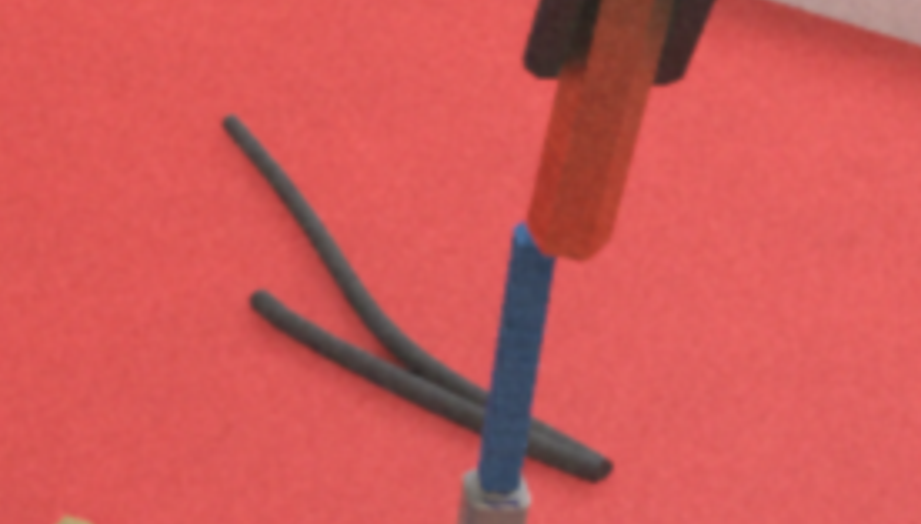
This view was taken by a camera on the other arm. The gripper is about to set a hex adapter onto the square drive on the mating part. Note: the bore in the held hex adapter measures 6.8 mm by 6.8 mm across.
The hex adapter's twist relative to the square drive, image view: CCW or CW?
CCW

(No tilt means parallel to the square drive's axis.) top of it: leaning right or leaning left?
right

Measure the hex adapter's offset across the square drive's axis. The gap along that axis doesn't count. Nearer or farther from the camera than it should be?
nearer

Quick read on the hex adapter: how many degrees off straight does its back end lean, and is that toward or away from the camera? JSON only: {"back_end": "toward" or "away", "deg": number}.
{"back_end": "toward", "deg": 13.1}

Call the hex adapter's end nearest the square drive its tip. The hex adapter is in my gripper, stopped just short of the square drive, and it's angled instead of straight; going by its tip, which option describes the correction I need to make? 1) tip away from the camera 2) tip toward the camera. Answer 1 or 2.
2

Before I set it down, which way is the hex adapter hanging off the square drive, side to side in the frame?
Right

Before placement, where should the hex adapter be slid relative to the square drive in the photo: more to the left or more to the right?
It should be slid more to the left.
